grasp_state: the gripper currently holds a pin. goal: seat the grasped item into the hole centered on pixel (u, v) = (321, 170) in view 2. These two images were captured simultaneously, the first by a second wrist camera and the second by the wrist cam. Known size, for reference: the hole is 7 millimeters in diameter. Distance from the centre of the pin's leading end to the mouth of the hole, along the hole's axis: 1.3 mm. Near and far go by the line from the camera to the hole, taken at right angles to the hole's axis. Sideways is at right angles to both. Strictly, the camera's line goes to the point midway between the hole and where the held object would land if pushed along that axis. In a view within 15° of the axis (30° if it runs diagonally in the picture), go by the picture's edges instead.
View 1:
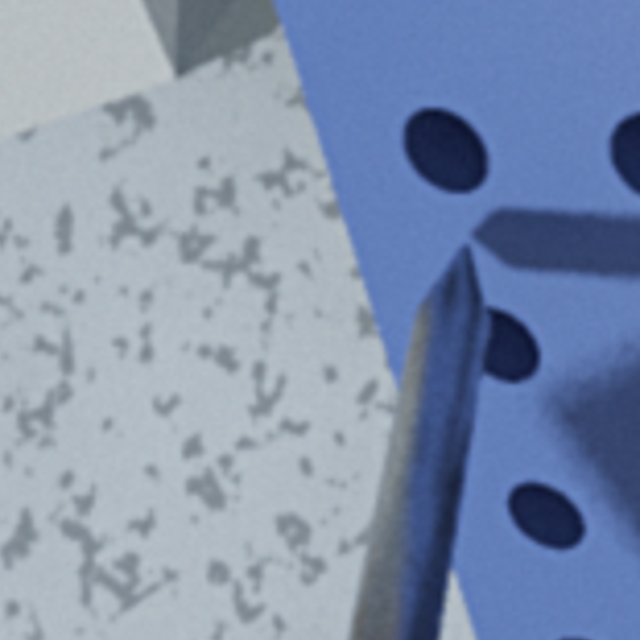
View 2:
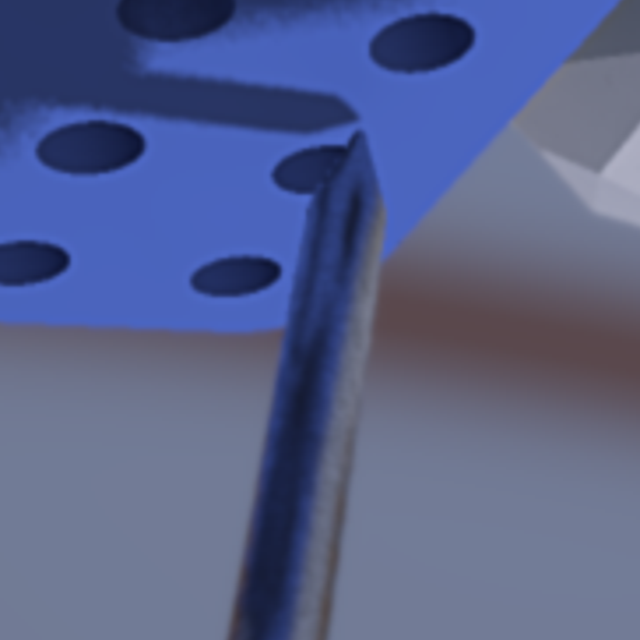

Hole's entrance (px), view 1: (445, 151)
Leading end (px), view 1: (465, 247)
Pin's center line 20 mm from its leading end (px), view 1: (427, 458)
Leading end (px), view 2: (360, 133)
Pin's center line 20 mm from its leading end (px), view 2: (323, 361)
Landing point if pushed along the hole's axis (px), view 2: (357, 117)
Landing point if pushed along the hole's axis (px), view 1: (474, 238)

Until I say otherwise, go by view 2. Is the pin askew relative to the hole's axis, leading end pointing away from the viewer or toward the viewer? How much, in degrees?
19 deg away

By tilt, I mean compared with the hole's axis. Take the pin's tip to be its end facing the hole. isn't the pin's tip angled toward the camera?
no

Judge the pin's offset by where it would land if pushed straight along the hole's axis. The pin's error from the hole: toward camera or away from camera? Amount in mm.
Toward camera, 6.5 mm.

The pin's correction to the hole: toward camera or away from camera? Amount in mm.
Away from camera, 6.5 mm.

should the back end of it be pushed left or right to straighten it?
right

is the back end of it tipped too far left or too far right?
left

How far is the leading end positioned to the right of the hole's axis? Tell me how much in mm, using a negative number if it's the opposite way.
+3.0

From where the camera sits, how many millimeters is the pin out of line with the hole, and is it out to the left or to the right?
3.0 mm, to the right
